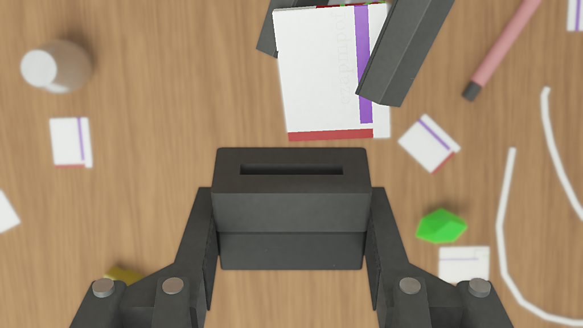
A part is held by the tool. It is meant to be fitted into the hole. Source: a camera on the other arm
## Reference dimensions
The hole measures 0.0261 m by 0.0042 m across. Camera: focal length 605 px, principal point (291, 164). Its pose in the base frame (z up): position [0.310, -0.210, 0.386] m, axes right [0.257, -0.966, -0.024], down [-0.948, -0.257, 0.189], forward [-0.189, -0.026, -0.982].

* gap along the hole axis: 1.14 cm
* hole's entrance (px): (291, 169)
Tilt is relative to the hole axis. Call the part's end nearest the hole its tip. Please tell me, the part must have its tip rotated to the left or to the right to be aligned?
To the left.
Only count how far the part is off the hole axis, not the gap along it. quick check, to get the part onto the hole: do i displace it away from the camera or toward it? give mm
away from the camera, 0.9 mm
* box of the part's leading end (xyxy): [288, 133, 389, 142]
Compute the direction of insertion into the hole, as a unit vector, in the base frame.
[-0.84, -0.21, -0.51]
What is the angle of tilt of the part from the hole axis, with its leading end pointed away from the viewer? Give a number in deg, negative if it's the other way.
-9
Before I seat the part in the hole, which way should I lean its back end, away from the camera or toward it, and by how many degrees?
Toward the camera, by 9 degrees.
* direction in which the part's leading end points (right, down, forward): [0.11, 0.84, 0.53]
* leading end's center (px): (338, 137)
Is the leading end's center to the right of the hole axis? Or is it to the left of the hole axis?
right
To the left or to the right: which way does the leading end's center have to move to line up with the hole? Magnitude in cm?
left, 1.14 cm
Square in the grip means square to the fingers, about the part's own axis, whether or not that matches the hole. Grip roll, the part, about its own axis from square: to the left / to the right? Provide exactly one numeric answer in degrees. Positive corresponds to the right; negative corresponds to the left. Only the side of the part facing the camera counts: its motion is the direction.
30
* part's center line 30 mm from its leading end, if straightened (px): (346, 24)
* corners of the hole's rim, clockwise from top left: (240, 163), (342, 163), (343, 174), (239, 174)
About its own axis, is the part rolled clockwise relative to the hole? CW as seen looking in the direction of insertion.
yes
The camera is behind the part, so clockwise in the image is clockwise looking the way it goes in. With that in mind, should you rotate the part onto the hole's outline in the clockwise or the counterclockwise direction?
Rotate it in the counterclockwise direction.
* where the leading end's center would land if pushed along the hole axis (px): (336, 173)
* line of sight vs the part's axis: 60°
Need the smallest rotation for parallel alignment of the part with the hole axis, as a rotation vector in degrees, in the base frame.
[5, -8, -6]
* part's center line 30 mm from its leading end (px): (329, 15)
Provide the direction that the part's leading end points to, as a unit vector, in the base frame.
[-0.87, -0.33, -0.36]
